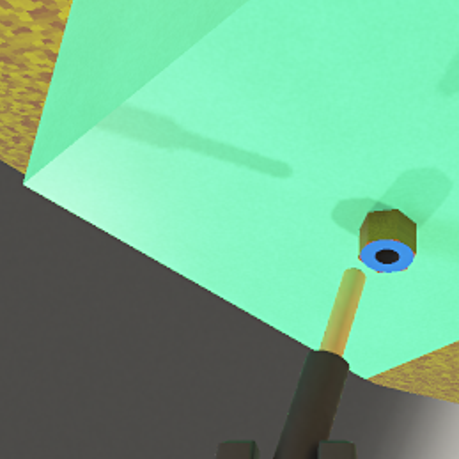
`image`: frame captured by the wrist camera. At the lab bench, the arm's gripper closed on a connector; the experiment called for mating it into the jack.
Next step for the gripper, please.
Swing the connector's back end 12° right, pivoting on its tip. Shift the connector 5.4 mm right and 6.8 mm farther from the camera. Then slide it straight in.

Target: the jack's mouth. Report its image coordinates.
[387, 256]

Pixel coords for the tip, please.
[355, 272]

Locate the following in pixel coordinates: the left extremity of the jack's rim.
[374, 255]

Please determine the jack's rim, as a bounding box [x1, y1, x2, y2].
[374, 248, 399, 264]

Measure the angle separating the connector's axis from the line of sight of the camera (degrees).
56

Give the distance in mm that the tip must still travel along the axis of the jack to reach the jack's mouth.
8.9 mm

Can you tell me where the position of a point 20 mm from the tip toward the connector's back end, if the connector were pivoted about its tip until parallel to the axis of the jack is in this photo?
[351, 375]

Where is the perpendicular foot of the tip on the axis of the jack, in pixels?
[386, 297]

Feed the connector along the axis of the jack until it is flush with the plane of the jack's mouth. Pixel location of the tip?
[357, 231]
